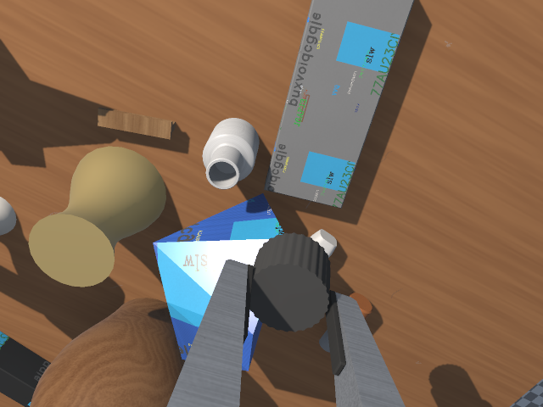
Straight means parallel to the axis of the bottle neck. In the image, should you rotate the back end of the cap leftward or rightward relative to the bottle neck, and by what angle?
Rightward, 4.2°

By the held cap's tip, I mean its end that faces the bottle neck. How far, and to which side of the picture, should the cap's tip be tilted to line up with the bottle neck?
4.2° to the left

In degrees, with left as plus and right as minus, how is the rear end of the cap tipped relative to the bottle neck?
+4.2°

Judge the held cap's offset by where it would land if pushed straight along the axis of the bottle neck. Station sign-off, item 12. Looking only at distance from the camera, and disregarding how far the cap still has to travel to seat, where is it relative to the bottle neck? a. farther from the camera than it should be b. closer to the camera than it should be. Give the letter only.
b

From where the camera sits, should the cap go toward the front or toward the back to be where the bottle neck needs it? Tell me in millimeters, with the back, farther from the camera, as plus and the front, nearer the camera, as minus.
+12 mm

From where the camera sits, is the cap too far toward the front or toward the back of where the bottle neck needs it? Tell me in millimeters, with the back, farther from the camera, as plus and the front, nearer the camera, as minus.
-12 mm

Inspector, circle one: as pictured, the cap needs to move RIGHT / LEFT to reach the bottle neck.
Left

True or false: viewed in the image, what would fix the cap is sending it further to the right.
False

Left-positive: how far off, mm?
-31 mm
